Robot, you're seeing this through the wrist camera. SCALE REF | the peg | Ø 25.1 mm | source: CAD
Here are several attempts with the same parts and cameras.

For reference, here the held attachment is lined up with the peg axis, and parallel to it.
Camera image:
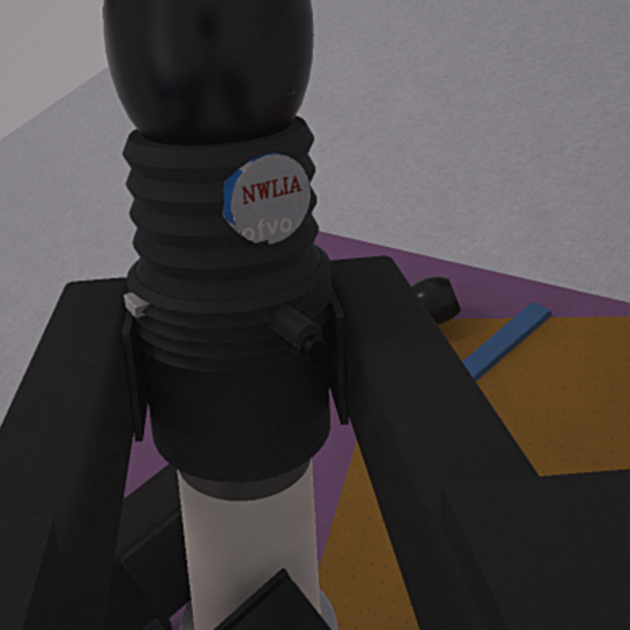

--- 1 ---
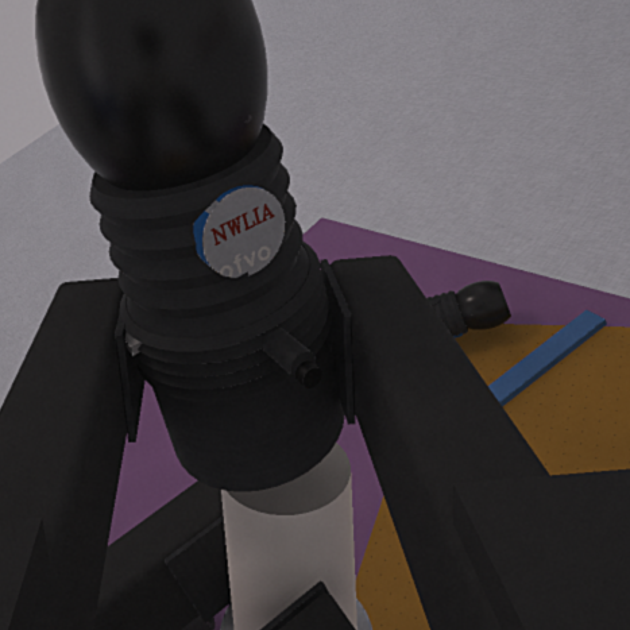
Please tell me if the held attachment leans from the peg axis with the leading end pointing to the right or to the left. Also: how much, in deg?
Right, 9 degrees
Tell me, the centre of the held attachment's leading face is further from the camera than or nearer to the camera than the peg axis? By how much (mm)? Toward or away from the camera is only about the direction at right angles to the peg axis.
Nearer, 1 mm

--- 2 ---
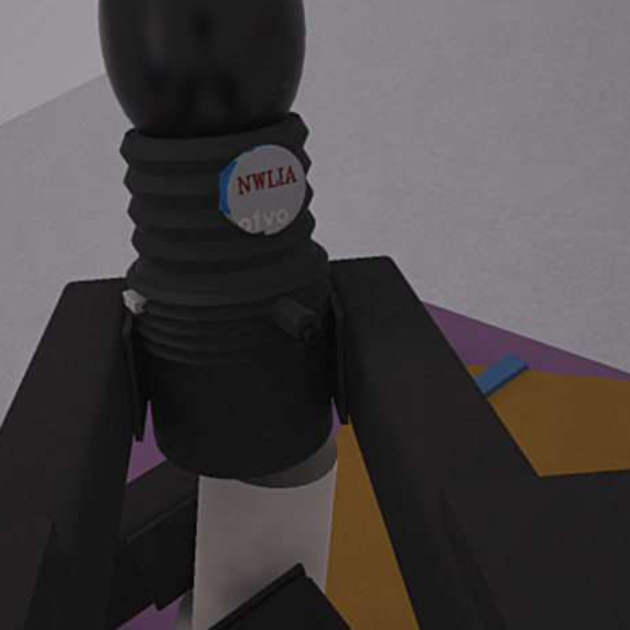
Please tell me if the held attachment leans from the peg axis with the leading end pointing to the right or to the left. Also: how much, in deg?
Right, 9 degrees
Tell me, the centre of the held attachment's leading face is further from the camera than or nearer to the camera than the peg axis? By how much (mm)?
Nearer, 1 mm

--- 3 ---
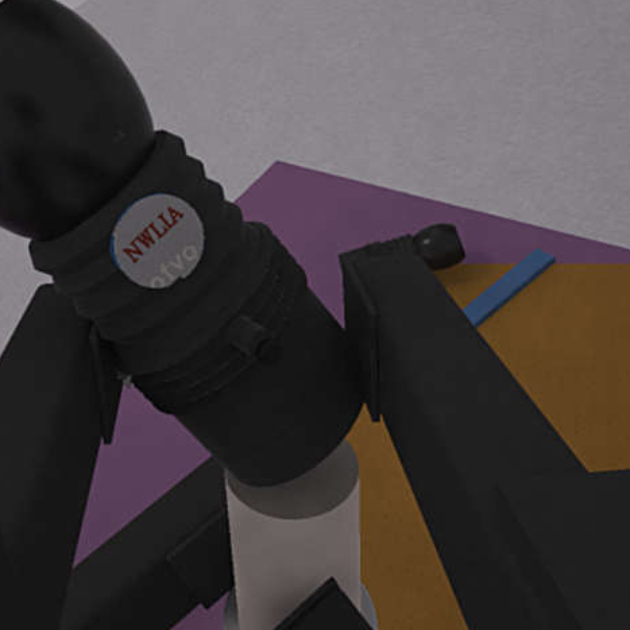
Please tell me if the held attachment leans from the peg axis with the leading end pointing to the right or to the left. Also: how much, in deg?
Right, 33 degrees
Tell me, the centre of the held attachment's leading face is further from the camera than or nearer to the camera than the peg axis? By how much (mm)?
Further, 3 mm

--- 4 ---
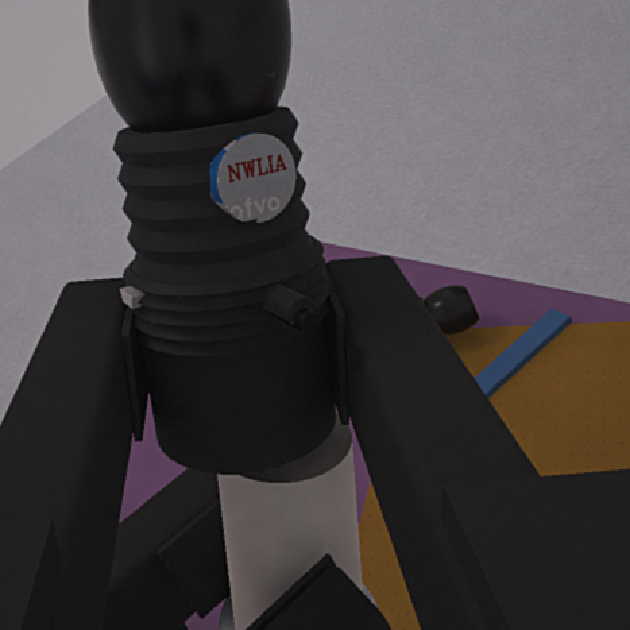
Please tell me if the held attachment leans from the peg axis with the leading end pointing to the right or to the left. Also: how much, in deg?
Right, 2 degrees
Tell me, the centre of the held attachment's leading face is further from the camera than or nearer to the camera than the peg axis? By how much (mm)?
0 mm

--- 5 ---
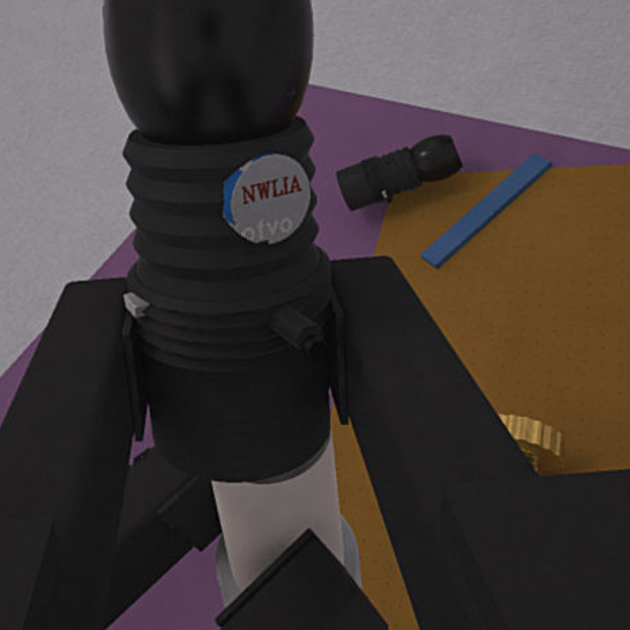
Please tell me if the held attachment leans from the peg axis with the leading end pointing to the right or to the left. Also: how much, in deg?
Left, 5 degrees
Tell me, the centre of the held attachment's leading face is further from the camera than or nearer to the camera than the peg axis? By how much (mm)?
Nearer, 4 mm

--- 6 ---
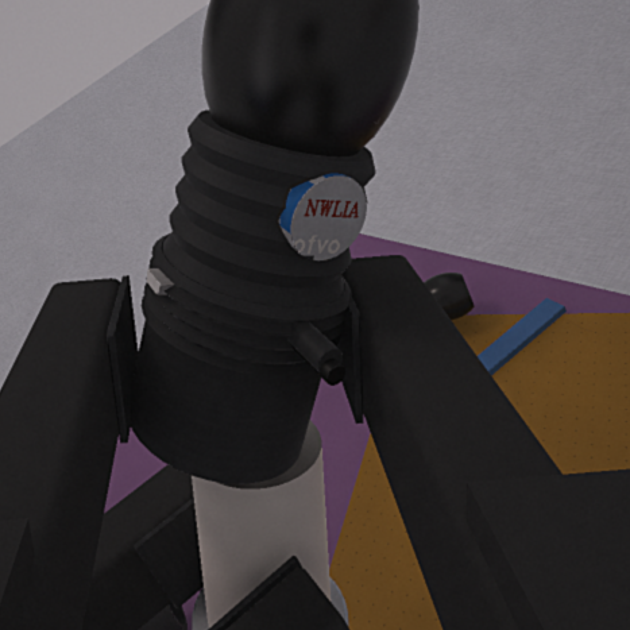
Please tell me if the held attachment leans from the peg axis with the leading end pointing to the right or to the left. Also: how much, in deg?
Left, 17 degrees
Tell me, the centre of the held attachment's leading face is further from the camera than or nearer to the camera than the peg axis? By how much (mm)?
Nearer, 2 mm
